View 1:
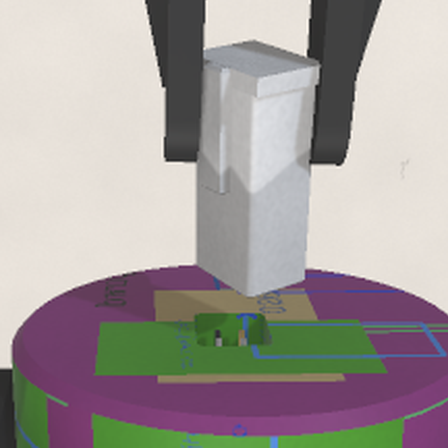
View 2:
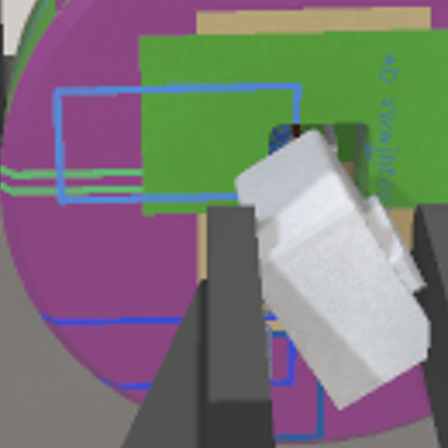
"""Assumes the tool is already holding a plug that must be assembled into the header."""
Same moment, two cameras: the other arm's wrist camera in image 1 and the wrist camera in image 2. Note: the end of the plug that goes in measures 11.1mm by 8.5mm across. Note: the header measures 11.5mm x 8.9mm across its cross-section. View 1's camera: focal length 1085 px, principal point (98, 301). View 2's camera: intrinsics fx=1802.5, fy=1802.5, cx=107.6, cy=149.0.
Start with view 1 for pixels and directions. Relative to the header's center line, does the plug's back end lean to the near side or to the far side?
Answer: near side
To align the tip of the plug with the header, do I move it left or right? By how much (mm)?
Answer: 2.0 mm left
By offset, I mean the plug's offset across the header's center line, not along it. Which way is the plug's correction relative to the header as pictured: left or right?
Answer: Left
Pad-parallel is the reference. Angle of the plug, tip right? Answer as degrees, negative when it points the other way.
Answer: 3
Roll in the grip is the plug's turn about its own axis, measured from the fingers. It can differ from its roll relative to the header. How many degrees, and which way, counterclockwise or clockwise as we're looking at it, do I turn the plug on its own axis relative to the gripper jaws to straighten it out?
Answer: 32 degrees clockwise
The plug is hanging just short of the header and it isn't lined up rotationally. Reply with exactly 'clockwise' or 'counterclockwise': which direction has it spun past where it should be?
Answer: counterclockwise
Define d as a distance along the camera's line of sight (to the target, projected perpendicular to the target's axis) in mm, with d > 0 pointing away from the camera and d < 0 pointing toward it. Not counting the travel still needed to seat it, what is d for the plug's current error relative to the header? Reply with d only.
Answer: -1.5
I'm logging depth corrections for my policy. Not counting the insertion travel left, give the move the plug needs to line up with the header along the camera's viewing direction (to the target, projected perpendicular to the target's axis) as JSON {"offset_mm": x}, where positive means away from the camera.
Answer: {"offset_mm": 1.5}
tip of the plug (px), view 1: (249, 273)
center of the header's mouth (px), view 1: (231, 328)
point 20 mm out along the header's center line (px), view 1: (234, 167)
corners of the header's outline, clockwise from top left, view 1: (193, 313), (263, 312), (274, 345), (197, 346)
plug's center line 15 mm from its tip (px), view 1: (252, 152)
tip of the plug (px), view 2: (307, 203)
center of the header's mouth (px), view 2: (318, 182)
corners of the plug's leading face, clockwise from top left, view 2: (230, 178), (315, 125), (383, 229), (299, 280)
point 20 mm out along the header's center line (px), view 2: (346, 290)
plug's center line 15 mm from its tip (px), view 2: (329, 261)
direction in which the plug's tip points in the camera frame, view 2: [0.00, -0.27, 0.96]
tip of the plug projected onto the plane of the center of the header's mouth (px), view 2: (298, 166)
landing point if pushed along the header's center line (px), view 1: (248, 333)
